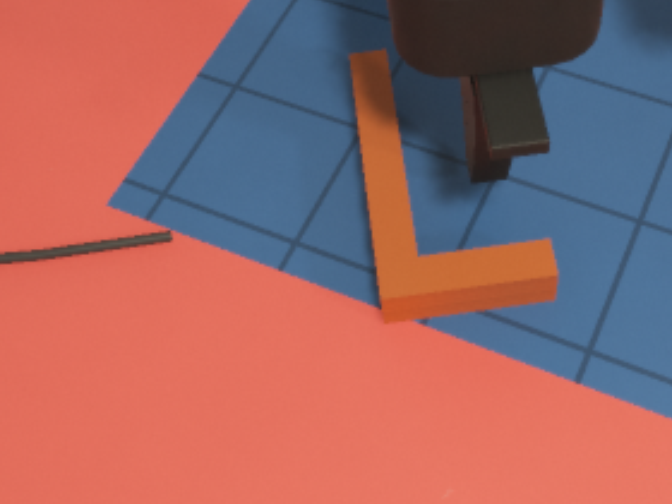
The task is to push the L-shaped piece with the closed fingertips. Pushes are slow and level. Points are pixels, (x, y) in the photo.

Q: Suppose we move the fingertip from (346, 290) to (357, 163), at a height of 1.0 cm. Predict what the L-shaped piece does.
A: It slides along with almost no turn.
